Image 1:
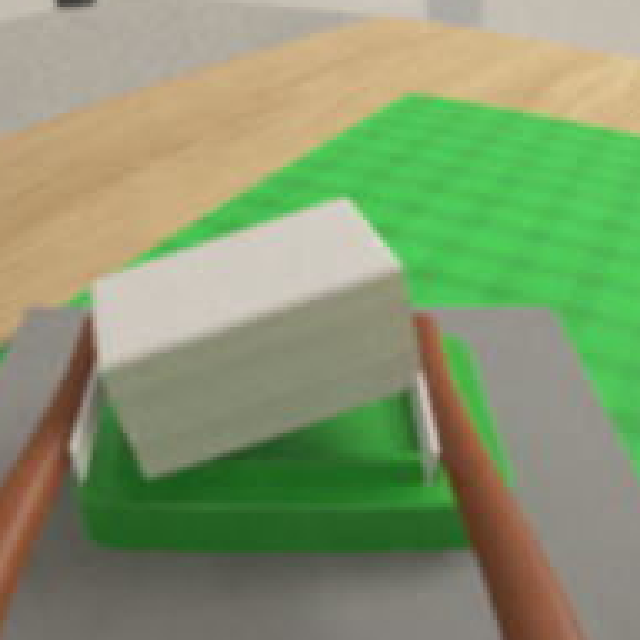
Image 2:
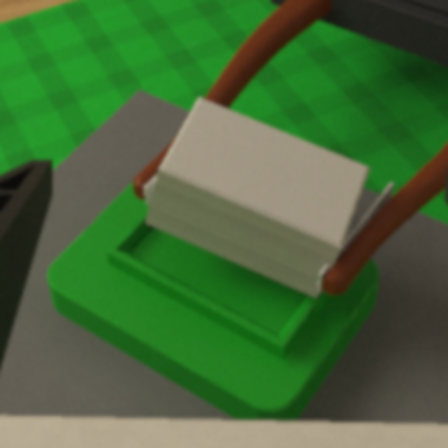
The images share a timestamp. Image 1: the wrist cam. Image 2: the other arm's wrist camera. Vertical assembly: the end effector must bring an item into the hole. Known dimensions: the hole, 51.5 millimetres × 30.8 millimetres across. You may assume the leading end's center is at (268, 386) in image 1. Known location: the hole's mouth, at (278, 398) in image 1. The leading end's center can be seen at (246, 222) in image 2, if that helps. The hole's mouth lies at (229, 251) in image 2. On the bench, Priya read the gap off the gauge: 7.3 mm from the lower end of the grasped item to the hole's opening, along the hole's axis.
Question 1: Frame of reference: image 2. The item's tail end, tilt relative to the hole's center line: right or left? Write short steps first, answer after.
Leading end at (246, 222)
20 mm back along its center line: (262, 179)
If it were straight, that would be at (246, 173)
The difference has a component of 16.6 px right
At about 3.72 px/mm, that's 16.6 / 3.72 = 4.5 mm
Its tail end leans asin(4.5 / 20) = 13° that way, so its leading end points left
So: Right

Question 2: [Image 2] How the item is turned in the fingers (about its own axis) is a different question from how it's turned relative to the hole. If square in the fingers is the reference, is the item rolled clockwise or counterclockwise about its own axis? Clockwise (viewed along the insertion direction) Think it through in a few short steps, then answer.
Across its leading end, its midline runs from (167, 188) to (327, 257)
Square in the fingers, that would run from (177, 175) to (319, 272)
So it's rolled about 14° counterclockwise
So: Counterclockwise

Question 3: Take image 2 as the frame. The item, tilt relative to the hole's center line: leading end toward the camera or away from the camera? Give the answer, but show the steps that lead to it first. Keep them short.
Leading end at (246, 222)
20 mm back along its center line: (262, 179)
If it were straight, that would be at (246, 173)
The difference has a component of 4.4 px toward the camera
At about 2.67 px/mm, that's 4.4 / 2.67 = 1.6 mm
Its tail end leans asin(1.6 / 20) = 5° that way, so its leading end points away from the camera
So: Away

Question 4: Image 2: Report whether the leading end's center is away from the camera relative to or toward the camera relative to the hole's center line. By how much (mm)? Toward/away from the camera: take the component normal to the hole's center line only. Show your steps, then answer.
Image 2: leading end at (246, 222), hole at (229, 251)
Image 1: leading end at (268, 386), hole at (278, 398)
Let g be the gap along the axis, d the offset away from image 2's camera, and s the offset to the right in image 2
s ≈ 5.0 mm
In image 2 it looks 8.0 mm out along the axis: 0.64 g + 0.77 d - 0.01 s = 8.0
In image 1 it looks 2.2 mm out along the axis: 0.81 g - 0.49 d - 0.32 s = 2.2
Solving: g = 7.3 mm, d = 4.4 mm
So: Away, 4.4 mm

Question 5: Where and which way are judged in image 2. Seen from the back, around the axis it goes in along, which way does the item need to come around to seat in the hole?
Clockwise

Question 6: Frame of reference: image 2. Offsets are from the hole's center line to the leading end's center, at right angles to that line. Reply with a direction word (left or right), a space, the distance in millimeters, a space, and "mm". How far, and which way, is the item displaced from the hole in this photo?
right 5.0 mm

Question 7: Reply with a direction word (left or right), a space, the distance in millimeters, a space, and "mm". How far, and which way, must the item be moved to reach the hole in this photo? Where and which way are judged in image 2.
left 5.0 mm

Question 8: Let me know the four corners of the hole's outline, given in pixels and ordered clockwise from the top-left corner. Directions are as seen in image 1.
(158, 355), (398, 355), (417, 446), (137, 446)

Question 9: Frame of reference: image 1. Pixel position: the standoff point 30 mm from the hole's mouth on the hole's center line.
(277, 262)

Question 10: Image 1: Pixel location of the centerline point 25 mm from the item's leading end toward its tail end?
(233, 274)

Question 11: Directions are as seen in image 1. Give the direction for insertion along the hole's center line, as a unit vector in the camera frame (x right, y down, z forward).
[0.00, 0.87, 0.49]

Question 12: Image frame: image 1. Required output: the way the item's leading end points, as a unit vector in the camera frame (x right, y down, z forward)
[0.23, 0.82, 0.52]

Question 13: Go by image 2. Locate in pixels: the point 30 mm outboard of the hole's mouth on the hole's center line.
(227, 178)

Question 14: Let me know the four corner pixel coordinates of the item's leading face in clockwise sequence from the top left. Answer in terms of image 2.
(185, 155), (340, 221), (313, 296), (148, 223)

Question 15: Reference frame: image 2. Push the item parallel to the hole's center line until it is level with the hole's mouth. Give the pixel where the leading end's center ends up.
(246, 239)

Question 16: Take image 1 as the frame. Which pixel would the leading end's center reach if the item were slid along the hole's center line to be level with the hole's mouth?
(268, 418)
